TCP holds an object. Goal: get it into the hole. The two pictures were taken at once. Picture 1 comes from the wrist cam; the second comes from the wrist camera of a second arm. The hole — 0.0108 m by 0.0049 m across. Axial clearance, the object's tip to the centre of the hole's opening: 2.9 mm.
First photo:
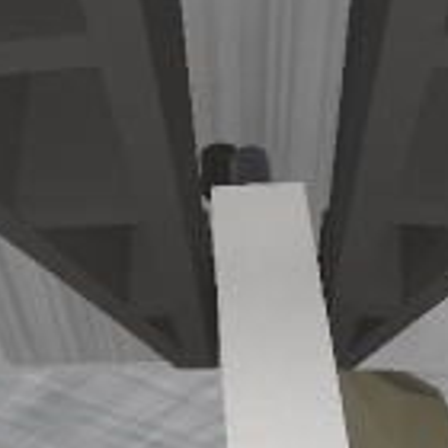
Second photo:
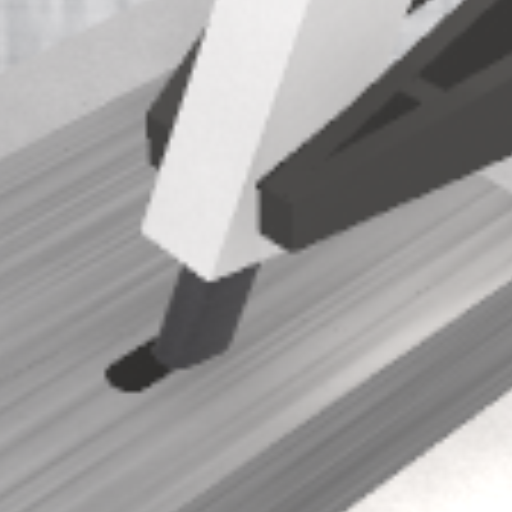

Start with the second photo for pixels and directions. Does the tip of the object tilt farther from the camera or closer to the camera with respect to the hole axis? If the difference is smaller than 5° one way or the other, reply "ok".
closer
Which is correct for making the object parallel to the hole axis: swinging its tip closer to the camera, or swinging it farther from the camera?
farther
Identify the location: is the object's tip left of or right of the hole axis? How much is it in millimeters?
3.9 mm right
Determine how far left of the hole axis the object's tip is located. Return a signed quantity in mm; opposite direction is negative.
-3.9
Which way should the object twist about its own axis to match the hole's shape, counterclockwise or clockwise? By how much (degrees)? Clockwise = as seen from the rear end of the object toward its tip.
1.2° clockwise
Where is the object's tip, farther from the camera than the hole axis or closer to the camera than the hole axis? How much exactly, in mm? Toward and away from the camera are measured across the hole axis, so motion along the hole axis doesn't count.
0.5 mm closer
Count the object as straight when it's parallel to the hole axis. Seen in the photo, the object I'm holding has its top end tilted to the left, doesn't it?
No
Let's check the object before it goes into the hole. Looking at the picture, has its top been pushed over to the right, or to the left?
Right
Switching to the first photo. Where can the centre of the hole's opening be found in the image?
(221, 174)
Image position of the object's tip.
(250, 179)
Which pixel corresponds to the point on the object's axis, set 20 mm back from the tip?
(262, 288)
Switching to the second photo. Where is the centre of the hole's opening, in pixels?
(150, 362)
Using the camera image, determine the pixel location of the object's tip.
(191, 349)
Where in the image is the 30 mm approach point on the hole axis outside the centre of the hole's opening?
(177, 117)
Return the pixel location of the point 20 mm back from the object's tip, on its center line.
(251, 181)
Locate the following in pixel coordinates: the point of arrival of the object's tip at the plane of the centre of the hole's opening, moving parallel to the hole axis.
(188, 371)
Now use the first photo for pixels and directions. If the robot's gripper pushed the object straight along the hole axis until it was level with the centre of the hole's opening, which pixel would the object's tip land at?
(250, 162)
